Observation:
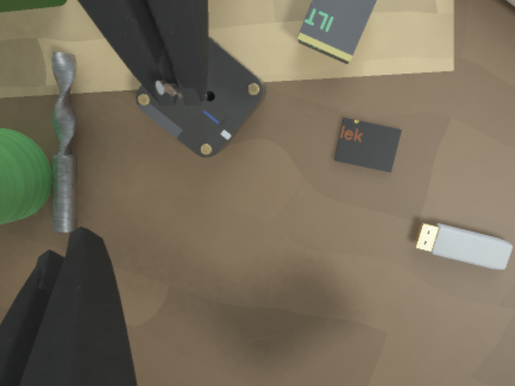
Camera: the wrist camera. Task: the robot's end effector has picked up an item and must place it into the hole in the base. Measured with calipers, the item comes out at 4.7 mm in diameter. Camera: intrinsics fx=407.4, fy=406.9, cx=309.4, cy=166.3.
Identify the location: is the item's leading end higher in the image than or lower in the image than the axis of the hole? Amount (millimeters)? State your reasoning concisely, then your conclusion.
Leading end at (202, 97), hole at (209, 96)
Gap along the axis ≈ 7.0 mm
Pushed straight in, it lands at (206, 97)
Its miss has a component of 1.0 px toward the bottom of the picture
Scale that way ≈ 2.05 px/mm
Offset = 1.0 / 2.05 = 0.5 mm
Final answer: lower, 0.5 mm
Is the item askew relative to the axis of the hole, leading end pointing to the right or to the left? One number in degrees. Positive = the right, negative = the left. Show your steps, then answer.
Leading end at (202, 97)
50 mm back along its center line: (171, 90)
If it were straight, that would be at (164, 97)
The difference has a component of 6.6 px to the right
At about 2.8 px/mm, that's 6.6 / 2.8 = 2.4 mm
Its rear end leans asin(2.4 / 50) = 3° that way, so its leading end points to the left
Final answer: -3
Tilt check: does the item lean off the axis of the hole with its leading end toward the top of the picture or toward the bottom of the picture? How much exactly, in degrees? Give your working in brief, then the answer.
Leading end at (202, 97)
50 mm back along its center line: (171, 90)
If it were straight, that would be at (164, 97)
The difference has a component of 6.8 px toward the top of the picture
At about 2.85 px/mm, that's 6.8 / 2.85 = 2.4 mm
Its rear end leans asin(2.4 / 50) = 3° that way, so its leading end points toward the bottom of the picture
Final answer: down, 3°
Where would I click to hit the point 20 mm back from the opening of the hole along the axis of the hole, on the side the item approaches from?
(198, 96)
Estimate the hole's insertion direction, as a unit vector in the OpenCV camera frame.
[0.01, -0.17, 0.99]
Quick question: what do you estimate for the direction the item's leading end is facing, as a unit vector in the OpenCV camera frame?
[-0.04, -0.12, 0.99]
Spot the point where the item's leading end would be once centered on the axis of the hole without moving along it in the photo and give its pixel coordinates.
(206, 96)
